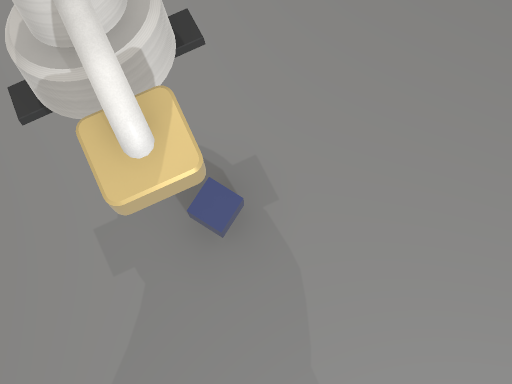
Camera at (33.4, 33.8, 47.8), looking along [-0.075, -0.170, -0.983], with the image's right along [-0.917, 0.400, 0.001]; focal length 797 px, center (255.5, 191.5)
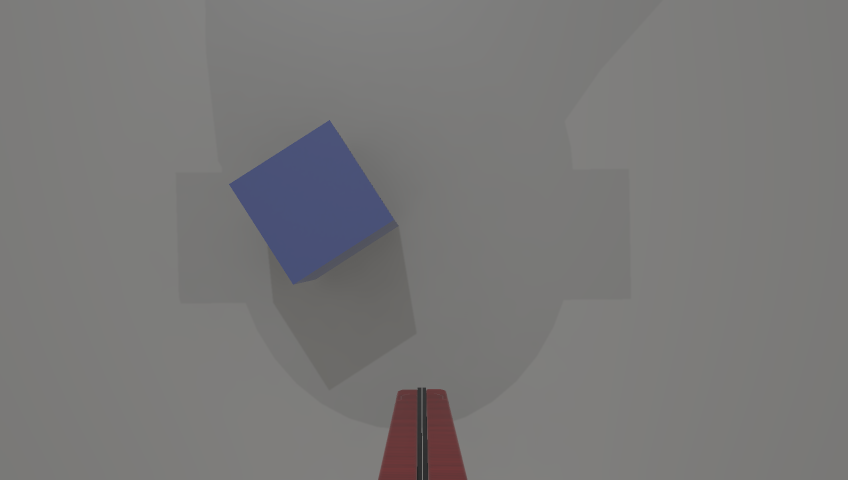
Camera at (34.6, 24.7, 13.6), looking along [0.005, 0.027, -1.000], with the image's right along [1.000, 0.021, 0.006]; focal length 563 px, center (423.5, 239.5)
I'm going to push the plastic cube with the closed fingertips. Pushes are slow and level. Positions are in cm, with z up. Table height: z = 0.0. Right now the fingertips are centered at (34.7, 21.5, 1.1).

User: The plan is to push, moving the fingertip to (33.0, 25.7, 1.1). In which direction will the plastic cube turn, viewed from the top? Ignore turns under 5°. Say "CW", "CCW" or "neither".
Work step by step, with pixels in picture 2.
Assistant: The push goes from (421, 397) to (349, 205).
In picture 2, it goes mostly up.
The center of mass is at (321, 207).
The push's line passes right of the center of mass.
Pushing up, right of the center of mass, turns it counterclockwise.
Answer: CCW

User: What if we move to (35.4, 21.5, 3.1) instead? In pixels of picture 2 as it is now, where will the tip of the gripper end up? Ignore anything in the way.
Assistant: (457, 424)

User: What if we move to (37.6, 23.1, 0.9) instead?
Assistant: (549, 329)

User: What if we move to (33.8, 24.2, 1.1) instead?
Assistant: (381, 276)
